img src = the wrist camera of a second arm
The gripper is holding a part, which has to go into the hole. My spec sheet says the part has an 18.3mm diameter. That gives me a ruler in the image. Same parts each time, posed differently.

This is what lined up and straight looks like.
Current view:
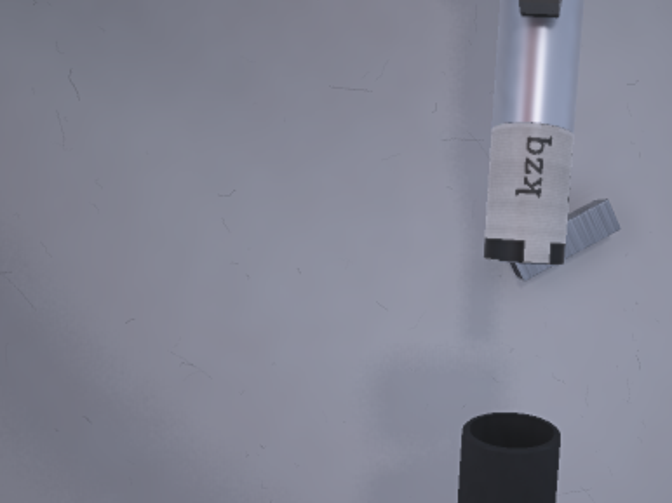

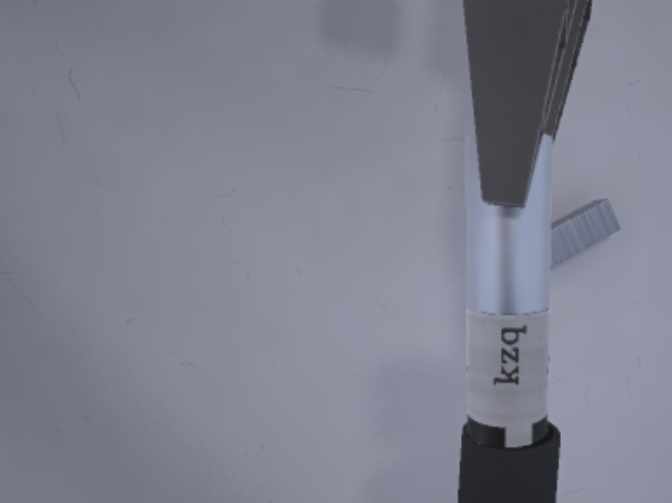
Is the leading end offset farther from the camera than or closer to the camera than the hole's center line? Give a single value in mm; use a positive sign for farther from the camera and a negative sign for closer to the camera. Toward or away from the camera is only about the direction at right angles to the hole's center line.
-2.2
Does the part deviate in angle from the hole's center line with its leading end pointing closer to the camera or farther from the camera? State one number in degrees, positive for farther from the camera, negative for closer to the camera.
3

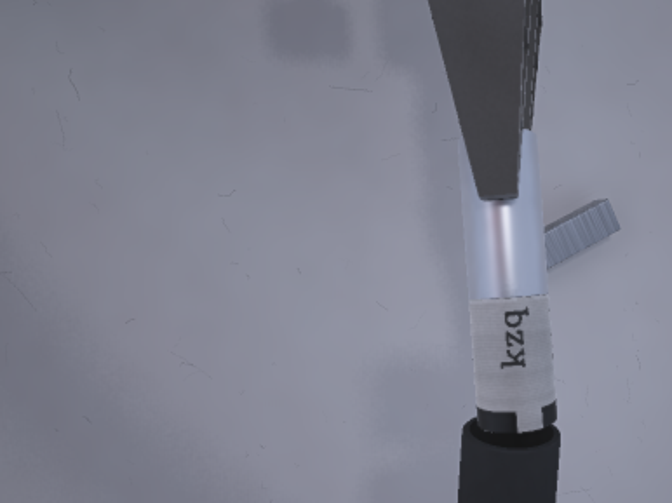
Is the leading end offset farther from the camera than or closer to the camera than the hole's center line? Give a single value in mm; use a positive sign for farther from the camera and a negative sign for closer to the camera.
-1.7
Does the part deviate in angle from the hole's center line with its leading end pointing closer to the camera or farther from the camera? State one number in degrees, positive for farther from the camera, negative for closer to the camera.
-4

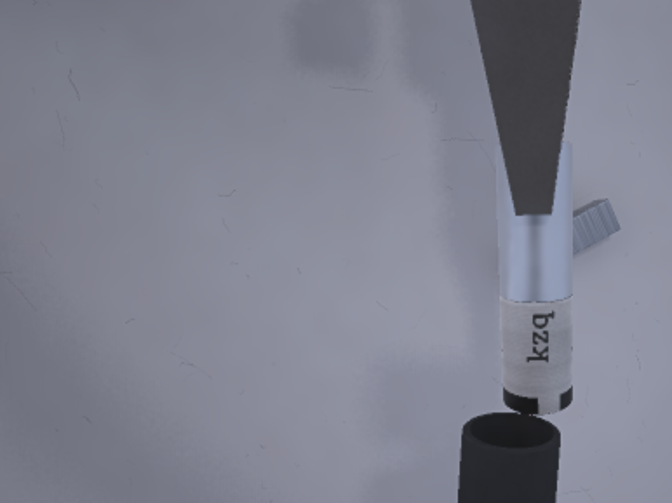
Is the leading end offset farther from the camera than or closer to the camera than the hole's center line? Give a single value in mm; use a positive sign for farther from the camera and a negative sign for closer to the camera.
14.6
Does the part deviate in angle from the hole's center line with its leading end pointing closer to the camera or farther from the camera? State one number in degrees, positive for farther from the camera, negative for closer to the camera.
8

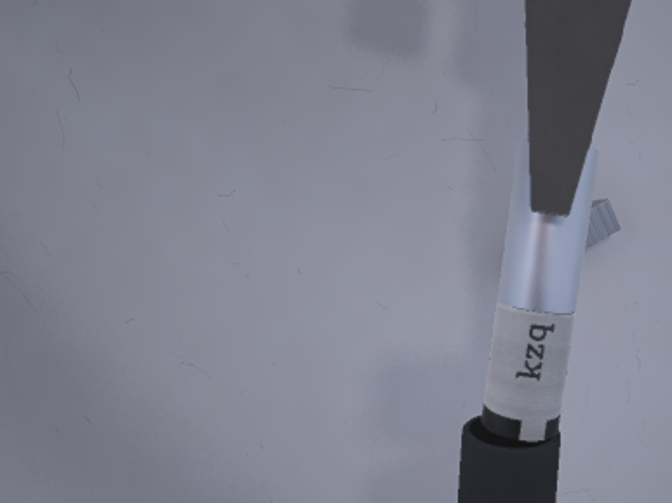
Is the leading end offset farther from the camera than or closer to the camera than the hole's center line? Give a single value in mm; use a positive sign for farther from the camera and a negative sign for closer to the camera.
1.2
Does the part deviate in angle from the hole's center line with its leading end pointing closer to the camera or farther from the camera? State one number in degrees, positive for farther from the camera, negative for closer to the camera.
0

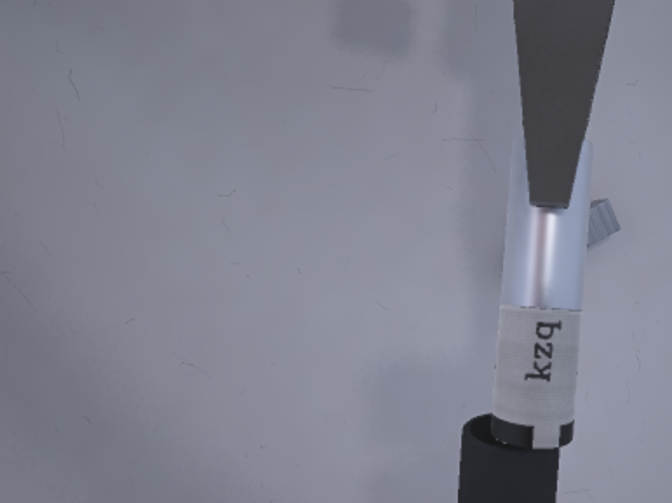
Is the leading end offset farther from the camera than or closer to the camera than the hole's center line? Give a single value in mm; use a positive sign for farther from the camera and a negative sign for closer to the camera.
-5.3
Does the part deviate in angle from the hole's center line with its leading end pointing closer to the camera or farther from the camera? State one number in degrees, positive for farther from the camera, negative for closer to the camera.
-5

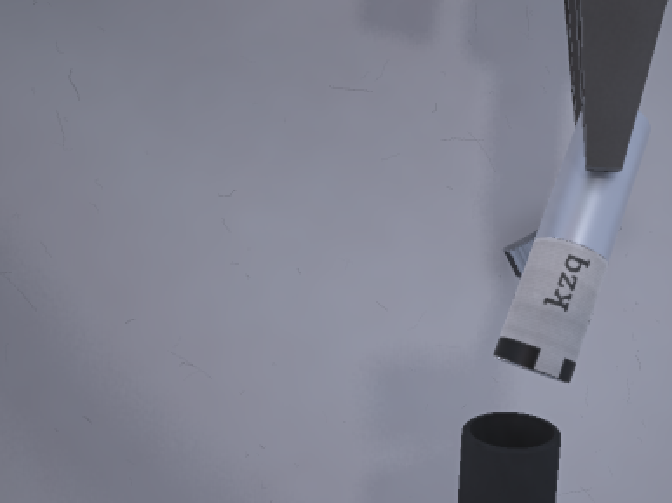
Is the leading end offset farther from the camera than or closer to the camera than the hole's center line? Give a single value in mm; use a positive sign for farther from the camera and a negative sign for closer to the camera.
-3.3
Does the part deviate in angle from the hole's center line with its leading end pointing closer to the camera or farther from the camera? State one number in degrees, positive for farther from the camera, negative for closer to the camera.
-16

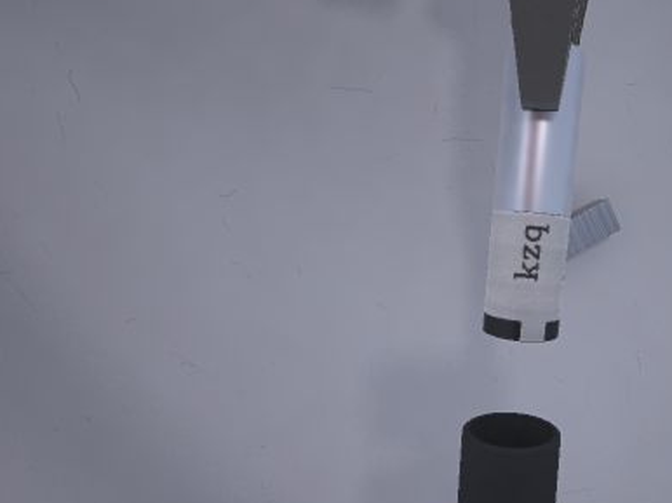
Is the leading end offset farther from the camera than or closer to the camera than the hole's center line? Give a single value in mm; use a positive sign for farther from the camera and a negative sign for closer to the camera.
5.1
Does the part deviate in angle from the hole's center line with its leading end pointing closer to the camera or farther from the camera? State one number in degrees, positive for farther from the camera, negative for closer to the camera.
1
